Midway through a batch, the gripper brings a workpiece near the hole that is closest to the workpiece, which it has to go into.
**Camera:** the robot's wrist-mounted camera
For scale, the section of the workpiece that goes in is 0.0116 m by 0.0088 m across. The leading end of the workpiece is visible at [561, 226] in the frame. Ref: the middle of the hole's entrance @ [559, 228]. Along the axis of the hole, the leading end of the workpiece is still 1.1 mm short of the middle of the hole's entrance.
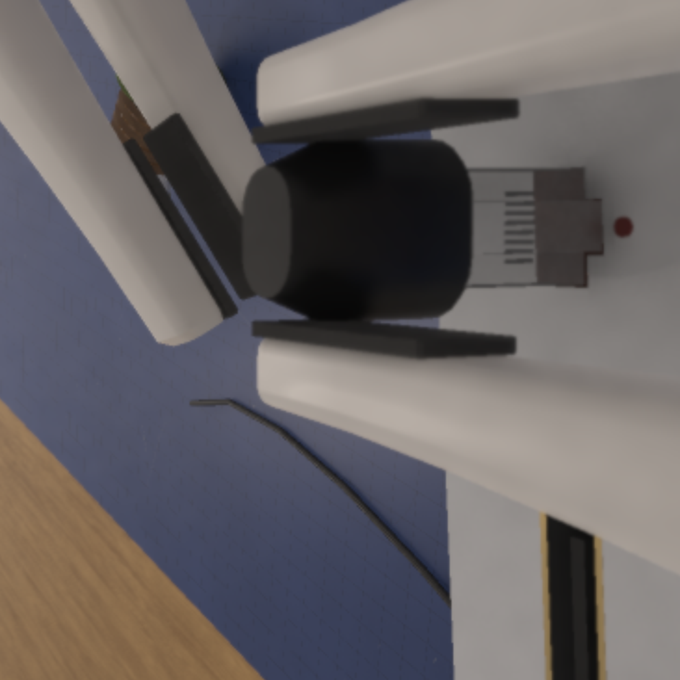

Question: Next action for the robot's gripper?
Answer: Swing the workpiece's rear end 3° toward the bottom of the picture, pivoting on its tip. Move the workpiece 1.6 mm to the far side. Then guide it straight in.
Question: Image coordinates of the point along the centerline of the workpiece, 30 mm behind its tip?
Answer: [297, 231]
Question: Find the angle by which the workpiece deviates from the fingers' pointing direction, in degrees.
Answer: 90°
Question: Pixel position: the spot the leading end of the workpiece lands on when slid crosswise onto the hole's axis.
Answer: [550, 228]
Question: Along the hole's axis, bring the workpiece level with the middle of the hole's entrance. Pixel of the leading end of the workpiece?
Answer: [570, 225]
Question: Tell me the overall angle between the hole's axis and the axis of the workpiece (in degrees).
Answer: 4°
